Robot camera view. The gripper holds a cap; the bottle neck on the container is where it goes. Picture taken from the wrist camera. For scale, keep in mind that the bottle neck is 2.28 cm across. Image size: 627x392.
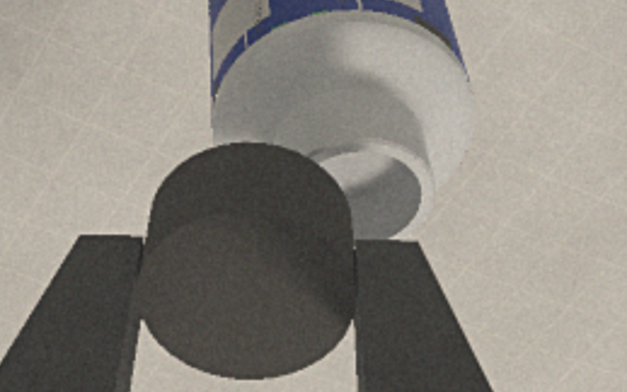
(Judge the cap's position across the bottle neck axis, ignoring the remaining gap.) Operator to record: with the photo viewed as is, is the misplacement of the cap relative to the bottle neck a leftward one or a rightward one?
Leftward
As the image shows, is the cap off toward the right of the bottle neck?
No
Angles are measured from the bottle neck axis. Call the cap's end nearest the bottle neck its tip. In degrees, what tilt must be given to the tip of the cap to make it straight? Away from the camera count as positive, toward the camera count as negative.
-8°
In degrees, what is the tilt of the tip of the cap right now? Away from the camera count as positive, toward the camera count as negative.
+8°
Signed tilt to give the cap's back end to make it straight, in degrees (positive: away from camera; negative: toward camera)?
+8°
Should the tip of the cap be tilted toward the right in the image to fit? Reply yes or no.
no
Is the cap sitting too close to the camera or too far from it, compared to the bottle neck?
Too close
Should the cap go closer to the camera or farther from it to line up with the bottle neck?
Farther
